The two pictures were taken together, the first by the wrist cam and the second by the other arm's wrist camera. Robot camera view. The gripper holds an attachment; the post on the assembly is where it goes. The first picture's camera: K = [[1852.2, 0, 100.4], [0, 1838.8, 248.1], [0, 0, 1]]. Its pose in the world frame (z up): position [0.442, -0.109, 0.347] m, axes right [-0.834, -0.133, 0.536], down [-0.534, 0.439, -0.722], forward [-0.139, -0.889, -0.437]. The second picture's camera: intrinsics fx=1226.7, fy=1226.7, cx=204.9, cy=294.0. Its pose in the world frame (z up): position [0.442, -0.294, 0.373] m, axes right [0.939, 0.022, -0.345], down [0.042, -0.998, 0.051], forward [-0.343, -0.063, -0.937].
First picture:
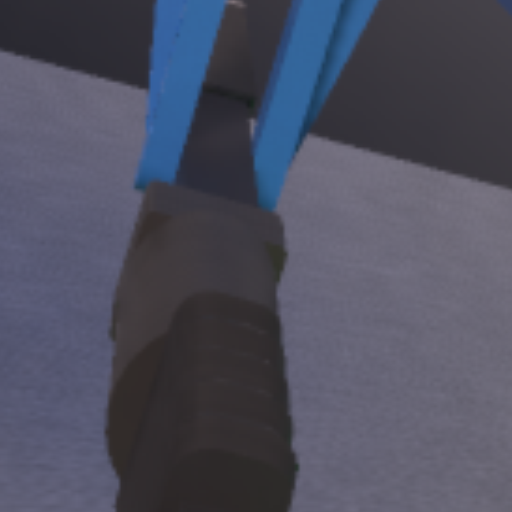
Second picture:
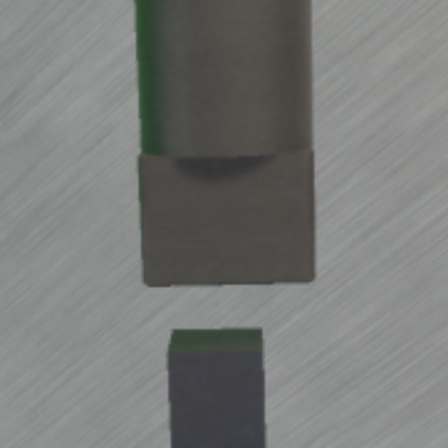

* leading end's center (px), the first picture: (197, 259)
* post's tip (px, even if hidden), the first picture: (211, 239)
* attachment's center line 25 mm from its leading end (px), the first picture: (197, 339)
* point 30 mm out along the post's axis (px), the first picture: (214, 330)
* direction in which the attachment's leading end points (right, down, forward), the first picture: [0.05, -0.33, 0.94]
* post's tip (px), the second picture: (216, 339)
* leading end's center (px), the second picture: (230, 269)
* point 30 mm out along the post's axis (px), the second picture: (206, 29)
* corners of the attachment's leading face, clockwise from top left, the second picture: (155, 257), (309, 253), (316, 283), (141, 287)
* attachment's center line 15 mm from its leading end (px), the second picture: (226, 115)
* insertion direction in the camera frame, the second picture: [0.03, 0.98, 0.21]
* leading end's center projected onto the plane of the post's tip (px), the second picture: (232, 338)
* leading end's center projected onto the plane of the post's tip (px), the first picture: (197, 240)

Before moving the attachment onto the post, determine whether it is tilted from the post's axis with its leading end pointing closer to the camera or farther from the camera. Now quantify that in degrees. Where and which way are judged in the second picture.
1° closer

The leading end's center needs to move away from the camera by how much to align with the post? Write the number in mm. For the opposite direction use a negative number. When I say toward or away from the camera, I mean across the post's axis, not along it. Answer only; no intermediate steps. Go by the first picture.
0.0
